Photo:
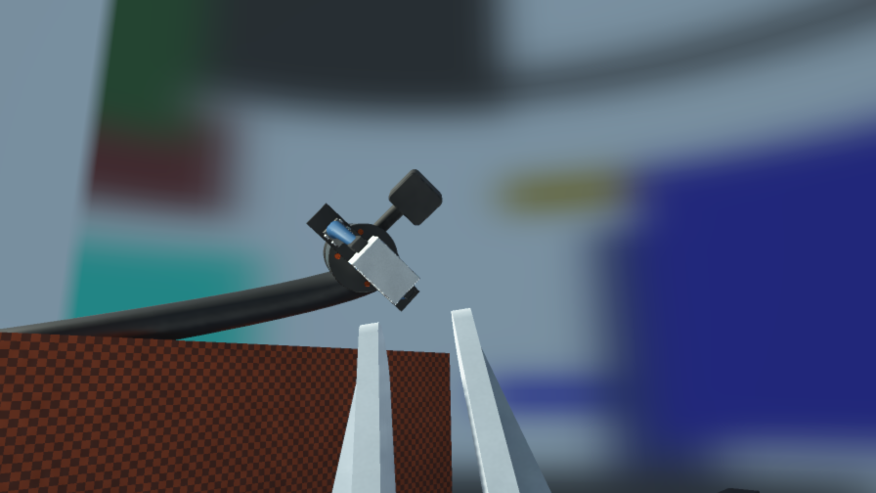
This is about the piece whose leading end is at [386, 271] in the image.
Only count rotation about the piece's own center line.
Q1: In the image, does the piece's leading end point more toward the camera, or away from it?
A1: Toward

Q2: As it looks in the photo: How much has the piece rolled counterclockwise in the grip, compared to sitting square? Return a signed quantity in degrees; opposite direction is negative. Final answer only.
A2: -1
